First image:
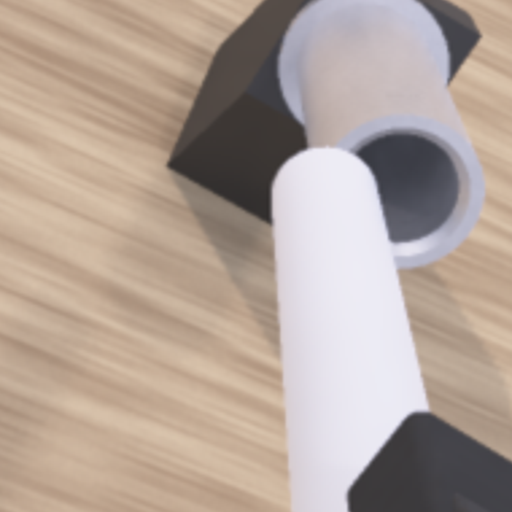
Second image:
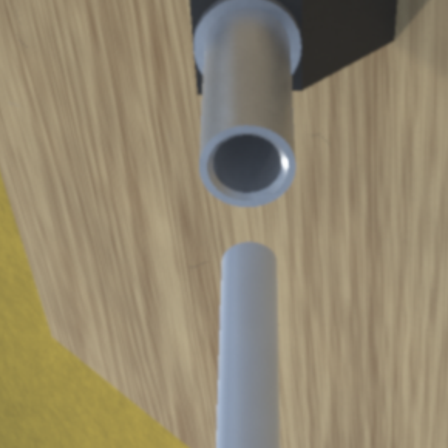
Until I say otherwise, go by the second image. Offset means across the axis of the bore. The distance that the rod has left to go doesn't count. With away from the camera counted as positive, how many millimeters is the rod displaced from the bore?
10 mm
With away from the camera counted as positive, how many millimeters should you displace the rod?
-10 mm
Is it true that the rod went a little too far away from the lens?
Yes
